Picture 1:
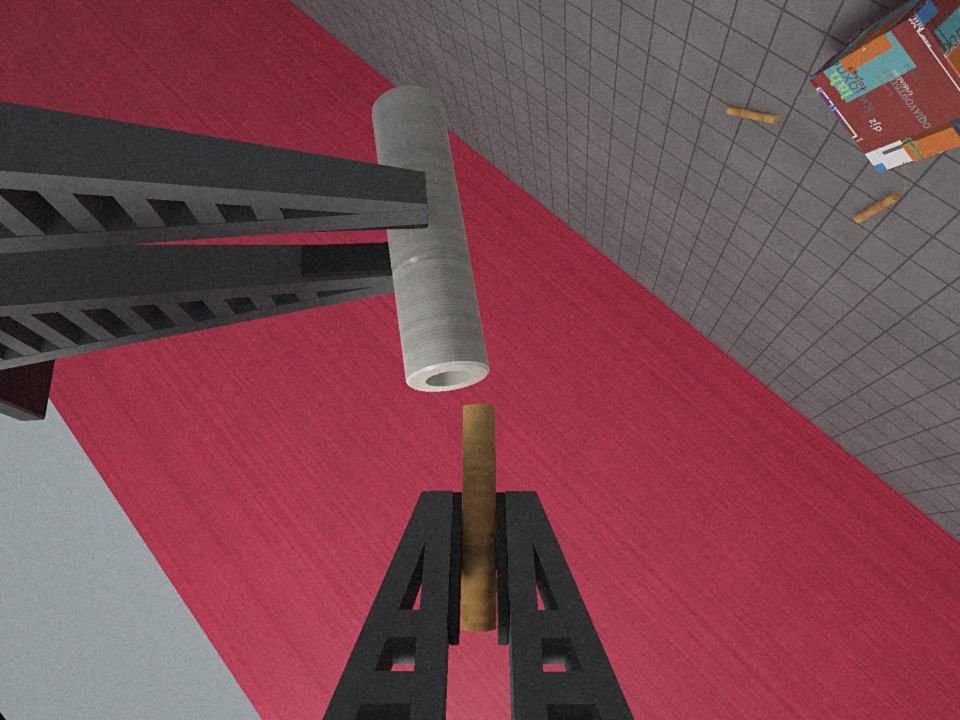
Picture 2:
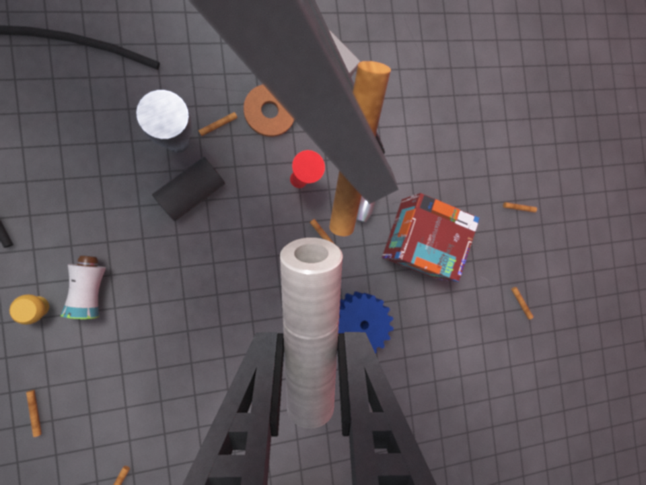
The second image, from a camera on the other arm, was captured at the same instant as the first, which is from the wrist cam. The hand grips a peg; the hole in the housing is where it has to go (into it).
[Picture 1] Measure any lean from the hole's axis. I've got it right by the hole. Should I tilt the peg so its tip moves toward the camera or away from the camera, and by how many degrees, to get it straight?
Tip away from the camera, 5°
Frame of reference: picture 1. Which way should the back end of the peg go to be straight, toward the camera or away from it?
Toward the camera, by 5°.
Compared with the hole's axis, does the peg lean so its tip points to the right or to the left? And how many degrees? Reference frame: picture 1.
Right, 9 deg
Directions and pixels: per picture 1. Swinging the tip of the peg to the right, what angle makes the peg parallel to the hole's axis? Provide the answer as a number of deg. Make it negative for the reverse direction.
-9
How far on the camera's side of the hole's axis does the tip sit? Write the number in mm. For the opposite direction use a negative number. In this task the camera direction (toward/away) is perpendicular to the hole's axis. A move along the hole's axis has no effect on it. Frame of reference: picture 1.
-6
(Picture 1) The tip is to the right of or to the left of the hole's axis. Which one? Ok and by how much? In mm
Right, 4 mm
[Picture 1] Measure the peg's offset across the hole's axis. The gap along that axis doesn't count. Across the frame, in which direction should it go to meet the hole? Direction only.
left
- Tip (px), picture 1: (479, 406)
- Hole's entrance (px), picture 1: (448, 378)
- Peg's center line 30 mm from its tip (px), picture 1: (478, 621)
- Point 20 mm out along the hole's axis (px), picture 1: (470, 522)
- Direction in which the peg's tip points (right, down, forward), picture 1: [0.00, -0.97, 0.24]
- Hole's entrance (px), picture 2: (311, 253)
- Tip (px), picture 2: (341, 228)
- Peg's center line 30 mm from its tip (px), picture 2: (373, 73)
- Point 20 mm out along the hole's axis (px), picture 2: (311, 152)
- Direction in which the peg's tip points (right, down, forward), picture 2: [-0.12, 0.74, 0.66]
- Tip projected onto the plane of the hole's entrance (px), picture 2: (340, 241)
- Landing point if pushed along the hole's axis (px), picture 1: (476, 387)
